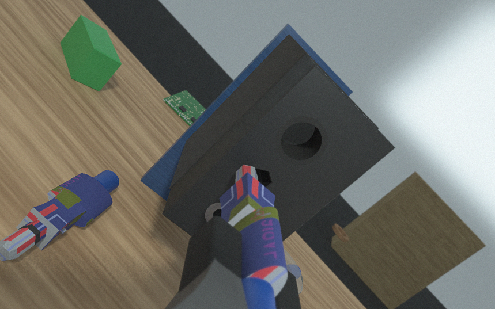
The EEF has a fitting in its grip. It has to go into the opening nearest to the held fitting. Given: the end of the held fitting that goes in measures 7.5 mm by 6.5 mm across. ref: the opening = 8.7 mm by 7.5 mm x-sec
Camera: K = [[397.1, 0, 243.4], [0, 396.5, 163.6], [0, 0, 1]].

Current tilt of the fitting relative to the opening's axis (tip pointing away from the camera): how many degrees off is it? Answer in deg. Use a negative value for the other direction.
-0.1

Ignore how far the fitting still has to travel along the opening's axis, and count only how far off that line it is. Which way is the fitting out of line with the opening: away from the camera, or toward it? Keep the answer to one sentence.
It is out of line toward the camera.

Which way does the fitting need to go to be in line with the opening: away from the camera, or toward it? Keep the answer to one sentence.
It needs to go away from the camera.
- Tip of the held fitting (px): x=246, y=171
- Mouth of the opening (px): x=259, y=180
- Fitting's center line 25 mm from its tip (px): x=247, y=210
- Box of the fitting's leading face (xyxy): [239, 165, 254, 178]
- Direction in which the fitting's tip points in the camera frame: [-0.01, -0.42, 0.91]
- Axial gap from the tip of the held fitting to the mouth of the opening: 0.25 cm
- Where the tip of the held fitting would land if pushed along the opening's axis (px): x=246, y=168
